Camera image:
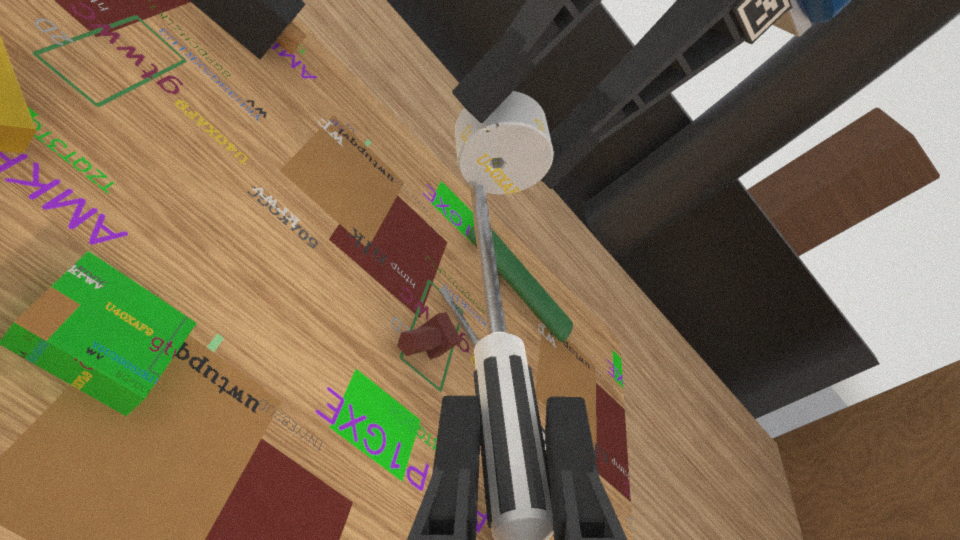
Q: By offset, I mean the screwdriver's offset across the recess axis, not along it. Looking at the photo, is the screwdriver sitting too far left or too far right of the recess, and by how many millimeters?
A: Too far left, 7.3 mm
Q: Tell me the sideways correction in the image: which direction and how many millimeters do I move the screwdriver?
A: Right, 7.3 mm
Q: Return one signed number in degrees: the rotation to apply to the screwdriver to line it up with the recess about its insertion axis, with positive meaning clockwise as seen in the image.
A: -11
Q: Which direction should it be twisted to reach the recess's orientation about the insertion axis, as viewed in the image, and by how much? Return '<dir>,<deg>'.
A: counterclockwise,11
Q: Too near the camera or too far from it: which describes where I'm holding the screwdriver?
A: Too far from it.
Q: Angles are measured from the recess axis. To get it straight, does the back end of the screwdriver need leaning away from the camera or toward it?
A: Away from the camera
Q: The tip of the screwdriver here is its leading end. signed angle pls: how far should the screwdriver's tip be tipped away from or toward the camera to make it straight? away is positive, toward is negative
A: -8°
